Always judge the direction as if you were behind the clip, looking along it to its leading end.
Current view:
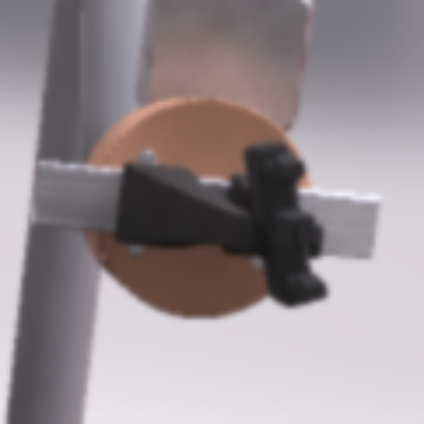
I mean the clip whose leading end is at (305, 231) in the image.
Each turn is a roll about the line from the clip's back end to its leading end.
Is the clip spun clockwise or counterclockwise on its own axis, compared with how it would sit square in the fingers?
clockwise

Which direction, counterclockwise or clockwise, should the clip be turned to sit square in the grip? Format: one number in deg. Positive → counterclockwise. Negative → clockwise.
+18
